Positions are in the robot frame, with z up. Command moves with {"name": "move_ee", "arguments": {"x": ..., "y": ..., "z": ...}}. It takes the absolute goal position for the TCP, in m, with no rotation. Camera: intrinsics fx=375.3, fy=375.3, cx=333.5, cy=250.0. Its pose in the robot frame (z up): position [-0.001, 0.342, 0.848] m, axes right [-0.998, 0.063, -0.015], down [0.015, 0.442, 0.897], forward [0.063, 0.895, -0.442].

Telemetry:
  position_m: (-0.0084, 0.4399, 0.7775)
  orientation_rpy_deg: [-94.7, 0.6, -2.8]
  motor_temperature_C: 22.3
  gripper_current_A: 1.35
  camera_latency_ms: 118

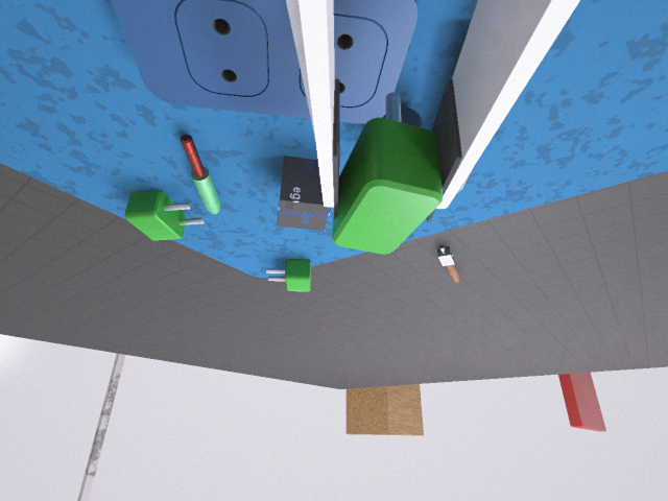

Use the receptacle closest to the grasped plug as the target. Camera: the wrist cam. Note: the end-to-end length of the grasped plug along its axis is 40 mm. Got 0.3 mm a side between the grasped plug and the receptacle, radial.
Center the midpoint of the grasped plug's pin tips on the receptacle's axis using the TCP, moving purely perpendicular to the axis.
{"name": "move_ee", "arguments": {"x": 0.0047, "y": 0.4406, "z": 0.7775}}
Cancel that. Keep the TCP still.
{"name": "move_ee", "arguments": {"x": -0.0084, "y": 0.4399, "z": 0.7775}}
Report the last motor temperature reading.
22.3 C
